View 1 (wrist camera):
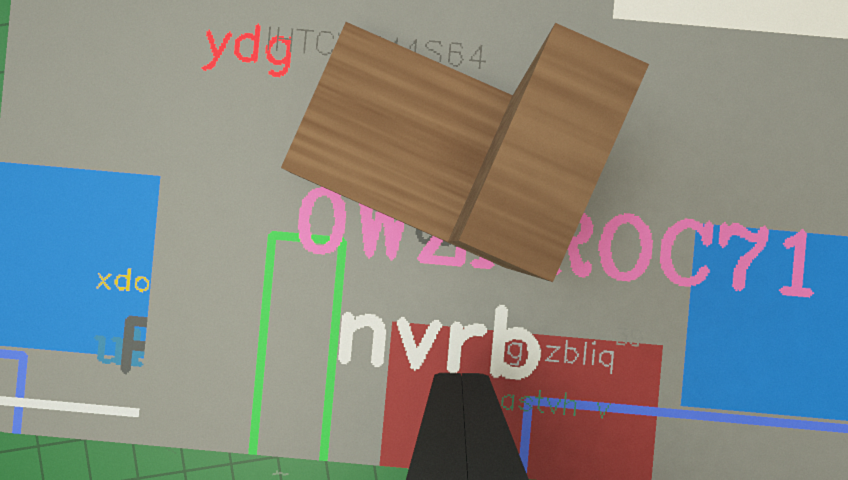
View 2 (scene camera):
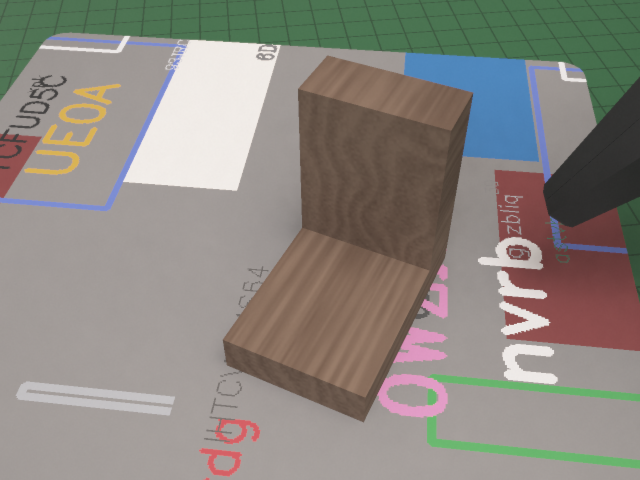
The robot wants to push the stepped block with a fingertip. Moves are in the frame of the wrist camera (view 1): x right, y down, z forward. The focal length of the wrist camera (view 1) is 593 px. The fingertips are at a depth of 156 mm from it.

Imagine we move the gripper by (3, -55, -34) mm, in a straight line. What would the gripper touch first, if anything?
The stepped block
